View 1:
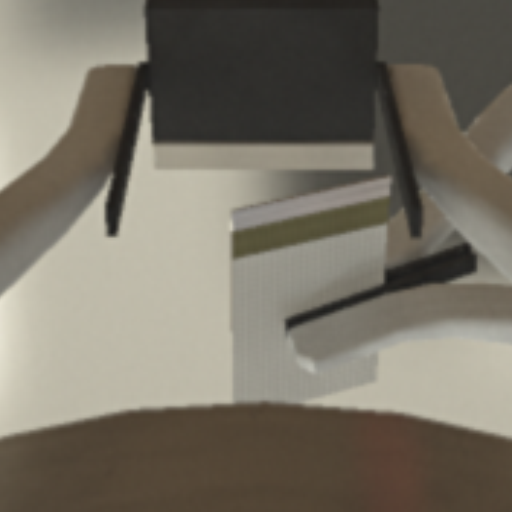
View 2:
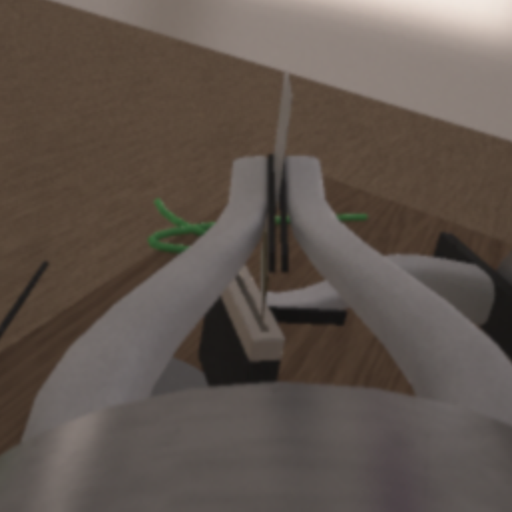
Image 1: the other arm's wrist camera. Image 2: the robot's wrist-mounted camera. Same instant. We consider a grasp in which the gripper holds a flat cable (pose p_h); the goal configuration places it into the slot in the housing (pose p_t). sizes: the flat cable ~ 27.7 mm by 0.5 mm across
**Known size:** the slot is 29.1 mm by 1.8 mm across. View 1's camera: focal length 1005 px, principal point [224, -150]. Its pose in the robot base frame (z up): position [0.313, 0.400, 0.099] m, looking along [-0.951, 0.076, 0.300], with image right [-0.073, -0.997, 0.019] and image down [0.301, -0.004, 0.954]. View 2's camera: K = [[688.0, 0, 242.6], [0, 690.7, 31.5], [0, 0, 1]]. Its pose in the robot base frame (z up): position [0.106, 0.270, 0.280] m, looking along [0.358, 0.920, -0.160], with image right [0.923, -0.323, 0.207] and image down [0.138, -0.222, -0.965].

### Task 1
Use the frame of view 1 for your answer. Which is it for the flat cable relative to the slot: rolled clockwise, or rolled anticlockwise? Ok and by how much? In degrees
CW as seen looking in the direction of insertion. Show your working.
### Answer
Across its leading end, its midline runs from [235, 209] to [386, 176]
Matched to the slot, that would run from [232, 191] to [393, 194]
So it's rolled about 18° clockwise
Final answer: 18 deg clockwise
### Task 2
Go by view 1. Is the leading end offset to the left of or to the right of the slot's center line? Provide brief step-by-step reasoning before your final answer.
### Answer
Leading end at [312, 192], slot at [262, 156]
Gap along the axis ≈ 7.2 mm
Pushed straight in, it lands at [313, 156]
Its miss has a component of 50.7 px to the right
Scale that way ≈ 6.23 px/mm
Offset = 50.7 / 6.23 = 8.1 mm
Final answer: right
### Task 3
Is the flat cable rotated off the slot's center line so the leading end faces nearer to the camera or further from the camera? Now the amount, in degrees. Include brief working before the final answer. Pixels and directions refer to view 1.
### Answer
Leading end at [312, 192]
30 mm back along its center line: [308, 329]
If it were straight, that would be at [311, 334]
The difference has a component of 5.5 px further from the camera
At about 4.59 px/mm, that's 5.5 / 4.59 = 1.2 mm
Its back end leans asin(1.2 / 30) = 2° that way, so its leading end points nearer to the camera
Final answer: 2 deg nearer
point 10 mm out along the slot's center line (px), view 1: [262, 207]
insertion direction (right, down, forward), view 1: [-0.02, -0.94, -0.35]
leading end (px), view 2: [261, 284]
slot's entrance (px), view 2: [246, 292]
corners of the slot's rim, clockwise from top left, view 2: [226, 260], [233, 260], [269, 330], [261, 331]
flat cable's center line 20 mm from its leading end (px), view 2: [272, 201]
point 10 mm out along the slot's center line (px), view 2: [253, 254]
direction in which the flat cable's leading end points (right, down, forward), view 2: [-0.11, 0.98, 0.18]
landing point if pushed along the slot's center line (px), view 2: [256, 313]
